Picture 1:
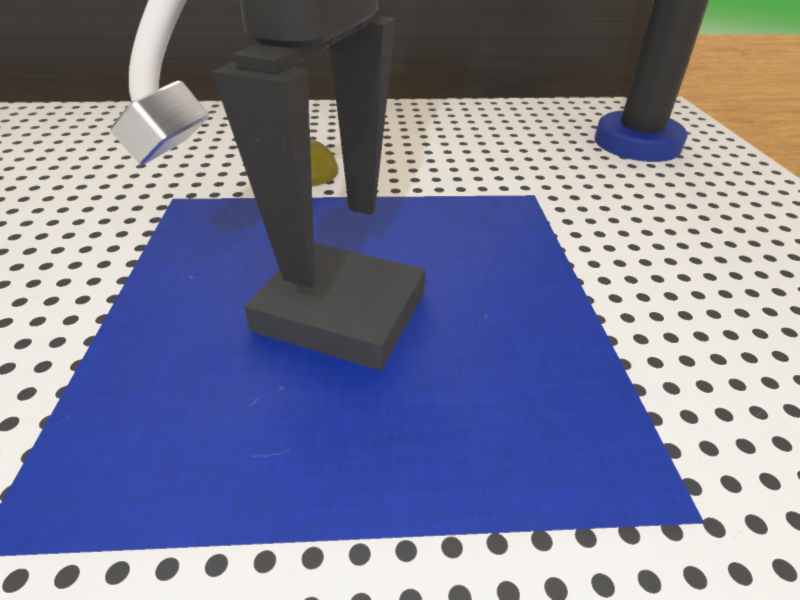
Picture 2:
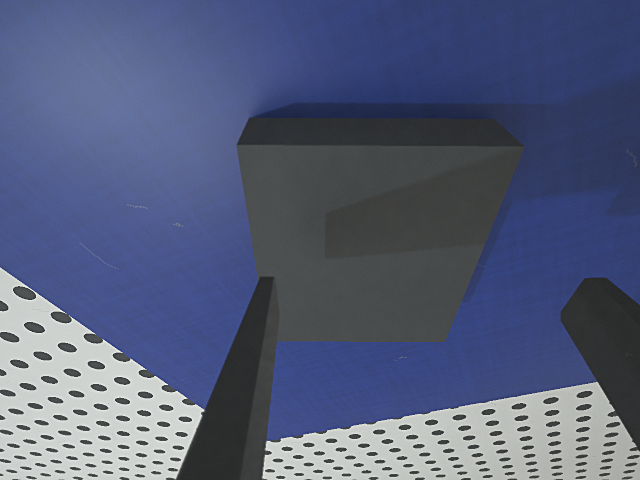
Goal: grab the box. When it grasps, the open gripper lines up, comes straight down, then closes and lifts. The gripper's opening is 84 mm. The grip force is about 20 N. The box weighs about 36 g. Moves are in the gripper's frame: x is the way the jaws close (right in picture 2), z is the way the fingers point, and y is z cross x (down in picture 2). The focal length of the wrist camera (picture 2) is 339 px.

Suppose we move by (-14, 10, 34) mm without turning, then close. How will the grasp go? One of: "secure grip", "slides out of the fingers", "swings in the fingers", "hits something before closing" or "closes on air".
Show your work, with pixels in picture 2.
Open fingertips: (250, 243) and (471, 244)
Their height above the table: 8 mm
Way in: clear.
The fingers overlap it by 13 mm from their tips.
Width at the pads: 76 mm
Once gripped, the pads press on it head-on.
Weight: about 36 g
Center of mass: (362, 248), 0 mm horizontally from the middle of where it's gripped
The pads can hold that.
Answer: secure grip

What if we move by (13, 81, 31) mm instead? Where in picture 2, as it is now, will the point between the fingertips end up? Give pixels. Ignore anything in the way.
(404, 356)

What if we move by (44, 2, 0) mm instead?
(576, 299)

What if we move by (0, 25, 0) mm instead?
(409, 345)

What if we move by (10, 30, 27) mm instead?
(418, 294)

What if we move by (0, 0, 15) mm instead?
(413, 259)

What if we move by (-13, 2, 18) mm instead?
(372, 259)

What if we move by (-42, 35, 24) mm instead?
(289, 307)
